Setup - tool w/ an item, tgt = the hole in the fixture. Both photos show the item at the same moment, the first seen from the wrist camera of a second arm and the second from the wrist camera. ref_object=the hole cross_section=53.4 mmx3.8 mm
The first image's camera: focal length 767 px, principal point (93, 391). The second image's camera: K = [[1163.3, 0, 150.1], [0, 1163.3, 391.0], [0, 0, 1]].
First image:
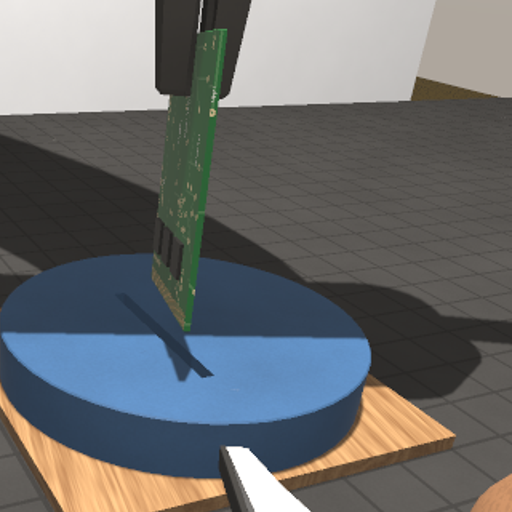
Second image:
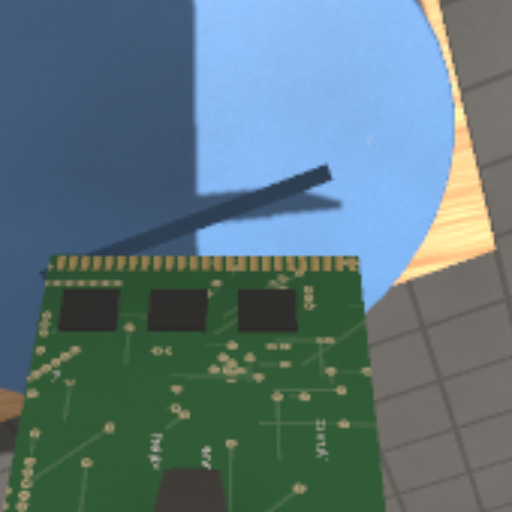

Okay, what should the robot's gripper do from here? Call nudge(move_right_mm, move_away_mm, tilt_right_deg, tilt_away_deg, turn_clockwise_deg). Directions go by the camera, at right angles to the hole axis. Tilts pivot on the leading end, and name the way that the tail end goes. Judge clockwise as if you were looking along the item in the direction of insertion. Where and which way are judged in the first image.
nudge(-1.5, 2.1, 0, -9, -19)
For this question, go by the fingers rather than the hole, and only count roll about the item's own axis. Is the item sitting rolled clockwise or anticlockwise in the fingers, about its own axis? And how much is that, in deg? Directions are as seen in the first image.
0.0°
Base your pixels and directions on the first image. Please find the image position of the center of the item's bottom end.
(168, 302)
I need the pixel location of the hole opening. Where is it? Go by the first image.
(159, 331)
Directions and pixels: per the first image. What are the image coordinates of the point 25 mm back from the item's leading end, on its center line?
(178, 209)
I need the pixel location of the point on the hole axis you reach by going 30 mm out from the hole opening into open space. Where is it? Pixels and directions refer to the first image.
(170, 228)
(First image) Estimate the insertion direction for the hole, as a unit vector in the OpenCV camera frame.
[-0.06, 0.85, 0.52]
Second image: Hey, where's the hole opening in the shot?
(182, 227)
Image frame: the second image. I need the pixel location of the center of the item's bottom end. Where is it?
(203, 258)
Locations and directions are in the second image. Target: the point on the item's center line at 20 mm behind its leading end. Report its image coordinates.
(200, 340)
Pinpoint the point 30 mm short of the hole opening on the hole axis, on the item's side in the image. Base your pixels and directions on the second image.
(204, 348)
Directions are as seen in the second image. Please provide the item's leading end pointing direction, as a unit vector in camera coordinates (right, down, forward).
[0.06, -0.71, 0.70]
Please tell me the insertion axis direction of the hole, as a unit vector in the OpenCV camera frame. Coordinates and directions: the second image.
[-0.09, -0.73, 0.68]
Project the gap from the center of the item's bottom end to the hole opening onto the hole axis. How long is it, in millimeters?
10.1 mm
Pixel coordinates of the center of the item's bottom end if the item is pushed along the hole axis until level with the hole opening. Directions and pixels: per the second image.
(196, 221)
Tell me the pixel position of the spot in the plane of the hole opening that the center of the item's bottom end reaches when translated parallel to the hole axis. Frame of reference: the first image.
(164, 335)
